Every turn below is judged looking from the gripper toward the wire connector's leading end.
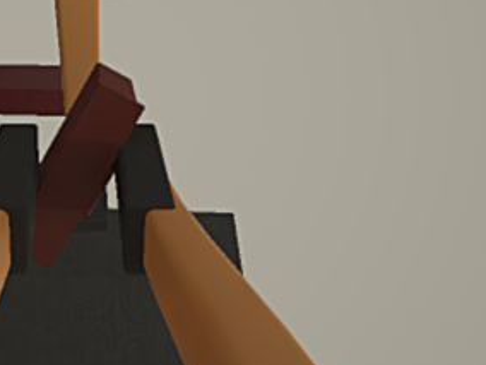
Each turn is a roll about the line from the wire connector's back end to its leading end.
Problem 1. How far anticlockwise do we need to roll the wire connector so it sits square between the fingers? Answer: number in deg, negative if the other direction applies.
29
